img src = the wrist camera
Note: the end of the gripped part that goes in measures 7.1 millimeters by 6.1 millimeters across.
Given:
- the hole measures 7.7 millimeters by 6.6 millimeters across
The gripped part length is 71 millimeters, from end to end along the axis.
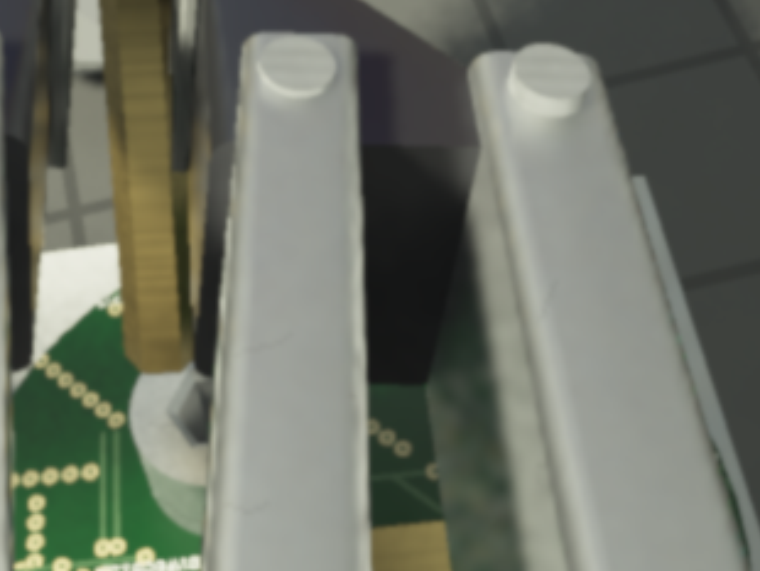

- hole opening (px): (215, 405)
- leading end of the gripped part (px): (163, 356)
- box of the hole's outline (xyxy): [177, 372, 253, 438]
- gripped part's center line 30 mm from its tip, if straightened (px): (99, 146)
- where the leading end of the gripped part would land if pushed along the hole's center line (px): (174, 395)

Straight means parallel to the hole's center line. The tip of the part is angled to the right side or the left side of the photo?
It is angled to the left side.

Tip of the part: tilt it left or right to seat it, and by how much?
Right by 11°

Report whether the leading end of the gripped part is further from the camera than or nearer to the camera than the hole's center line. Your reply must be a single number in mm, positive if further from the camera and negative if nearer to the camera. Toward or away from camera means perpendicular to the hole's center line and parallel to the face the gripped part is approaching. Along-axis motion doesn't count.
+2.3

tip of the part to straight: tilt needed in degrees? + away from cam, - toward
+19°

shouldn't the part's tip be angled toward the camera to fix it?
no
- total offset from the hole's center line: 4.1 mm
